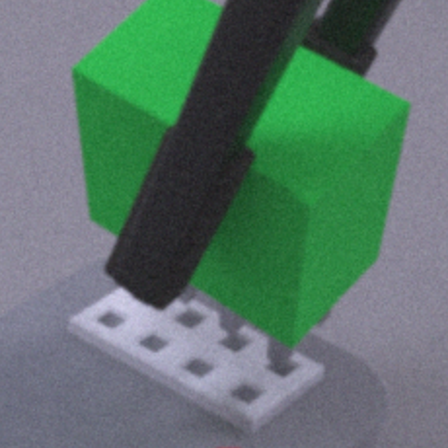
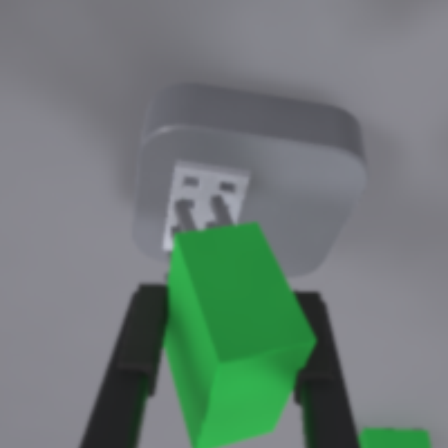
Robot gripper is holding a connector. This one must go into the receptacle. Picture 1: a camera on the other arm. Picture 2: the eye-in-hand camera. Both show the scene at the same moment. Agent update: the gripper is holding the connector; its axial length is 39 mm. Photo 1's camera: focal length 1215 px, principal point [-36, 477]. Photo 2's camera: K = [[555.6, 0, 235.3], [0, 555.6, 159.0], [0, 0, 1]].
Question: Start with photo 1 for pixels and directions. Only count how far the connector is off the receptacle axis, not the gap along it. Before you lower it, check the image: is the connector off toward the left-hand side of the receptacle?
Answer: No
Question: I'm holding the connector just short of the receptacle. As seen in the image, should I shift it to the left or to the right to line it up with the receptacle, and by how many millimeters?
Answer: To the left, 3.5 mm
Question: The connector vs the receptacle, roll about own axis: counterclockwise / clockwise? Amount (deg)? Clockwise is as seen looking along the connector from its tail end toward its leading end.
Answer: 1° clockwise
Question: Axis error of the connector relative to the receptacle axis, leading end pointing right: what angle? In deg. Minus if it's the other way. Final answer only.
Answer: 4
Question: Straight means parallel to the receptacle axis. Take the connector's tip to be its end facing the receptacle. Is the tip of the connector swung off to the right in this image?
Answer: Yes.
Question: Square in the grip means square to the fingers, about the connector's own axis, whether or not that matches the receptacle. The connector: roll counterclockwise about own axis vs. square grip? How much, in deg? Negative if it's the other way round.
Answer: -8
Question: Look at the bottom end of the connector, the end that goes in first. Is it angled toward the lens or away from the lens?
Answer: away
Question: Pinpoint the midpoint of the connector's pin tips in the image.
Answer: [227, 291]
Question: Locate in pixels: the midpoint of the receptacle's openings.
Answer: [193, 340]
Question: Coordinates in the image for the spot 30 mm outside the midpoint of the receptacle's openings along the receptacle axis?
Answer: [221, 148]
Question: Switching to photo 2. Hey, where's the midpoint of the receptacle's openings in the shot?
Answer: [202, 217]
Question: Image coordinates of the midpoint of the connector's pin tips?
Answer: [190, 239]
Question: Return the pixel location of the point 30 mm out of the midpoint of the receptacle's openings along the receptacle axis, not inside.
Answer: [191, 335]
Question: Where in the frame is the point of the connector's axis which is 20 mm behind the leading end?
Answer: [217, 313]
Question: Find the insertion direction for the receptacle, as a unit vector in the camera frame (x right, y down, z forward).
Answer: [0.04, -0.73, 0.68]
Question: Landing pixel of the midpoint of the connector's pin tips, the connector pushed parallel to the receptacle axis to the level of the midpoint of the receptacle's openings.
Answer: [194, 209]
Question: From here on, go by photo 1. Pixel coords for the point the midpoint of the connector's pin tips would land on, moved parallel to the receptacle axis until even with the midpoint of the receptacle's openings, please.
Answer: [219, 341]
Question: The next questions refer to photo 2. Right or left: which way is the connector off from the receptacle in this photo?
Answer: It's off to the left.
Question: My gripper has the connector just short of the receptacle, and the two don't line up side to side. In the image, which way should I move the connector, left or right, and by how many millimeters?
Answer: Right, 2.2 mm
